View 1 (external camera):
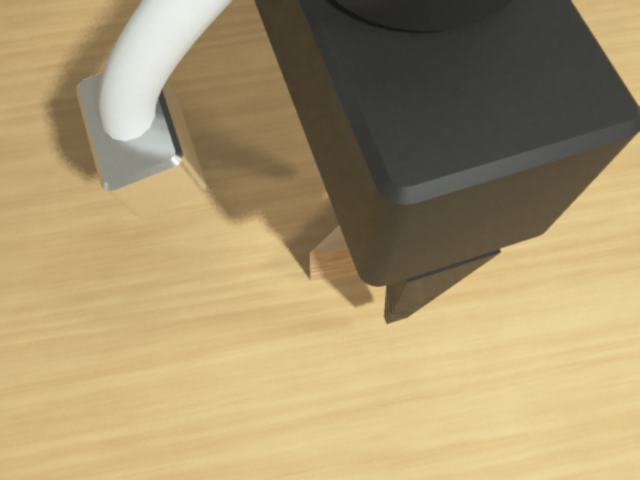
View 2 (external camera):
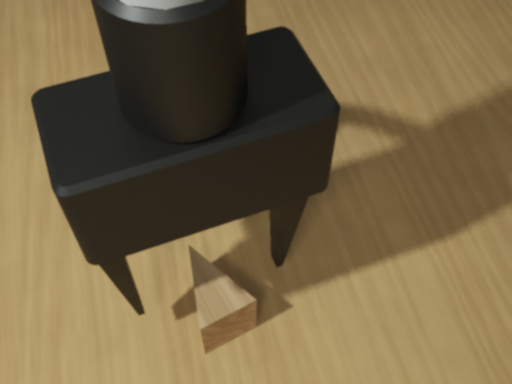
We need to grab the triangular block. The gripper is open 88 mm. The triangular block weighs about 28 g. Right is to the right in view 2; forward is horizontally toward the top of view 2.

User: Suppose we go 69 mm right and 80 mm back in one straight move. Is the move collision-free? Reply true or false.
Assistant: true
